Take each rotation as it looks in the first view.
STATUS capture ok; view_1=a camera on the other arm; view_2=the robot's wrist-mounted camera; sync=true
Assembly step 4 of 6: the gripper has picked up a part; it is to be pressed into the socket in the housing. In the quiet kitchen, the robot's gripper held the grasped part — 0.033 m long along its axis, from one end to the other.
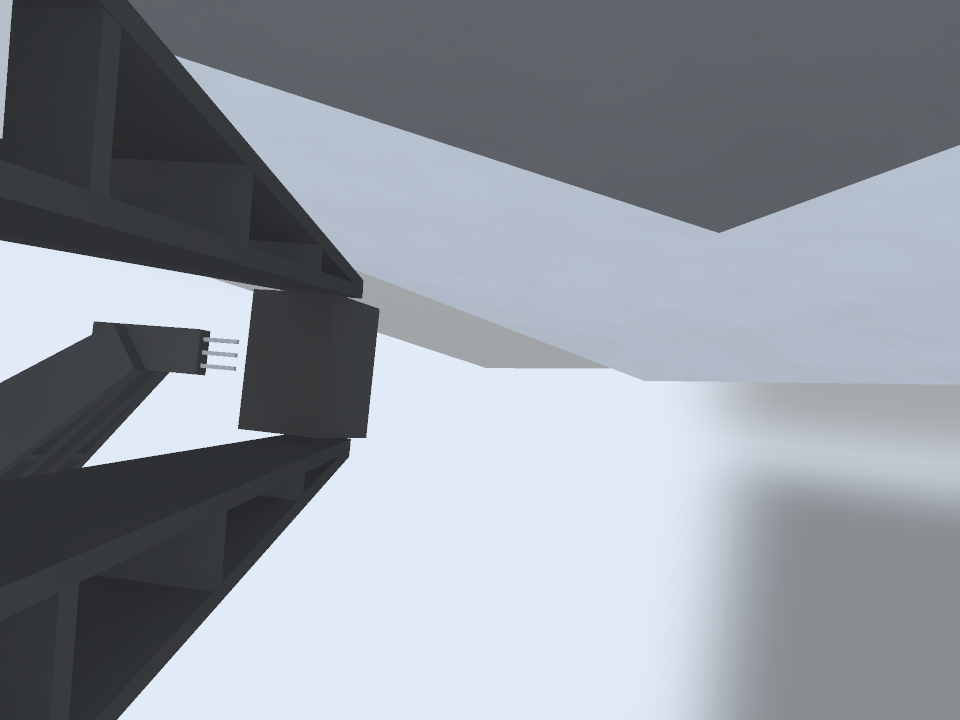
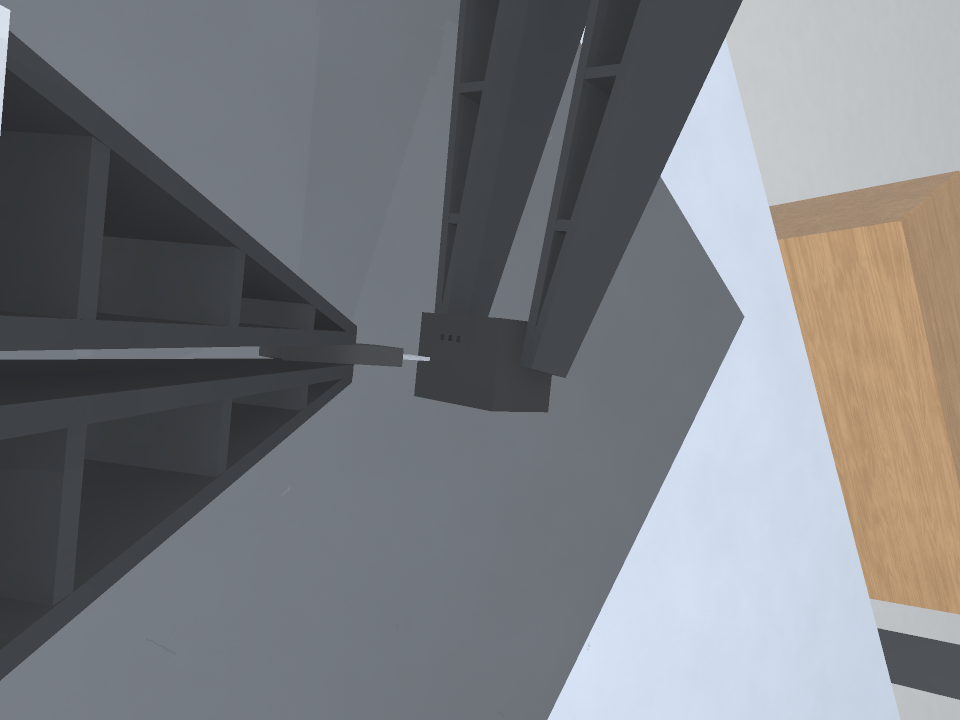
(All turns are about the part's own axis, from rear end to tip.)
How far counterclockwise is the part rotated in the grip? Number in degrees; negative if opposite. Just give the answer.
0
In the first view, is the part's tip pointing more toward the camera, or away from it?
Toward
